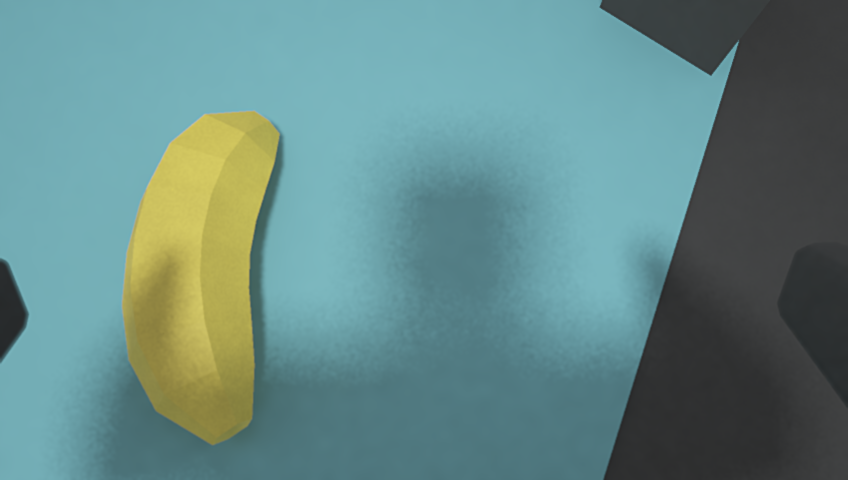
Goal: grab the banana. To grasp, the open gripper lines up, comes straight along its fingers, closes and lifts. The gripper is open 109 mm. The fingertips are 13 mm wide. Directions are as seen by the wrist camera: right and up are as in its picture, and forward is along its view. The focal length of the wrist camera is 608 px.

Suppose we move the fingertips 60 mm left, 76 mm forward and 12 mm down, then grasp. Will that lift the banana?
Yes.

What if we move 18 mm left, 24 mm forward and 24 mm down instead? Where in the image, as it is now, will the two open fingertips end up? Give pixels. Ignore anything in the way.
[7, 411] and [608, 400]
